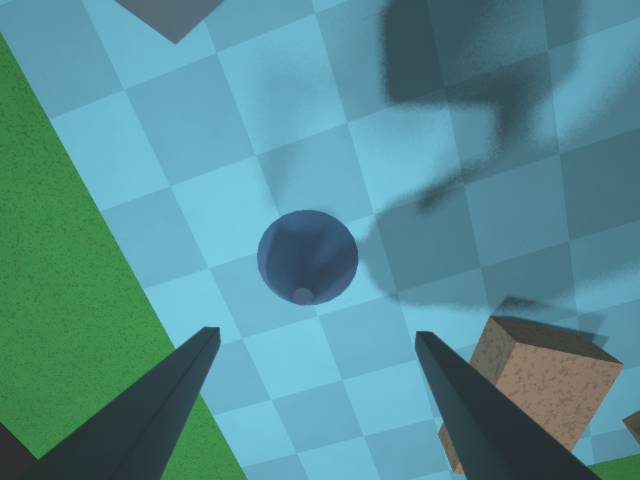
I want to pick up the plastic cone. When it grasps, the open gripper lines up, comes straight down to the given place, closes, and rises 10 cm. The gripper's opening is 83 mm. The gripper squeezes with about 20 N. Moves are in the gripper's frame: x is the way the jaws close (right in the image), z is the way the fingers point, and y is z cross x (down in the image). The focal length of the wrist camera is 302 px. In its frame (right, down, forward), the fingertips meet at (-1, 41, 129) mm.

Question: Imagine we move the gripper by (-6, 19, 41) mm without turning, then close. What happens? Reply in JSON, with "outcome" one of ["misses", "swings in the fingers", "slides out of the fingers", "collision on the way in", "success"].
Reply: {"outcome": "misses"}

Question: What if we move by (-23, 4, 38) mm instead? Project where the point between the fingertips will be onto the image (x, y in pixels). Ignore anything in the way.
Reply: (276, 302)

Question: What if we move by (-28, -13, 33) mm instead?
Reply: (265, 275)
